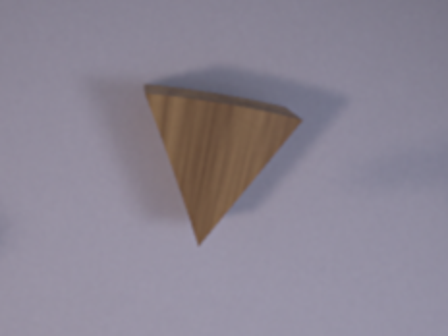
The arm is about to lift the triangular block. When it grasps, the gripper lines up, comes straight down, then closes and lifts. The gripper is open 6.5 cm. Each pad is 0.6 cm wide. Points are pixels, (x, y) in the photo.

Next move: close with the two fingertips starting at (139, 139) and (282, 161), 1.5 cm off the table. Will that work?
Yes
